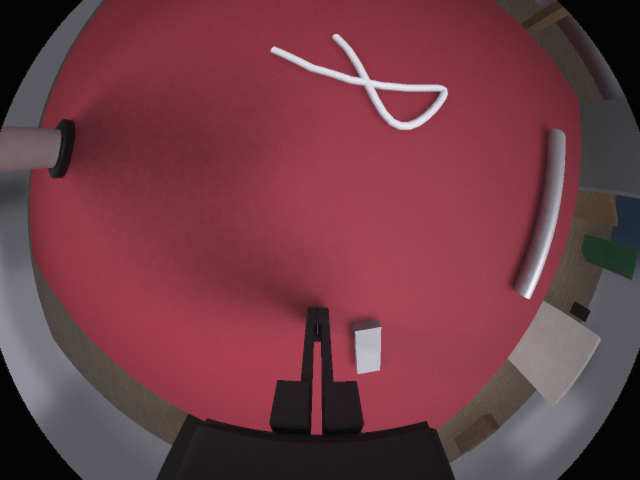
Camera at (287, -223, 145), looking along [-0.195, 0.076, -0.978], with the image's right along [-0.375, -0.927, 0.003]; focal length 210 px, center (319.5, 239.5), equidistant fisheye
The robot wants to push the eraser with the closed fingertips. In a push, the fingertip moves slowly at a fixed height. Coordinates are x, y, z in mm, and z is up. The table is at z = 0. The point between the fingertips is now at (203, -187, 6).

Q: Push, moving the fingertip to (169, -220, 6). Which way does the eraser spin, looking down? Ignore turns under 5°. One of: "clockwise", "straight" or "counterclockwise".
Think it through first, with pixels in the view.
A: The push goes from (317, 317) to (368, 334).
In the view, it goes mostly right.
The center of mass is at (367, 348).
The push's line passes above the center of mass.
Pushing right, above the center of mass, turns it clockwise.
Answer: clockwise
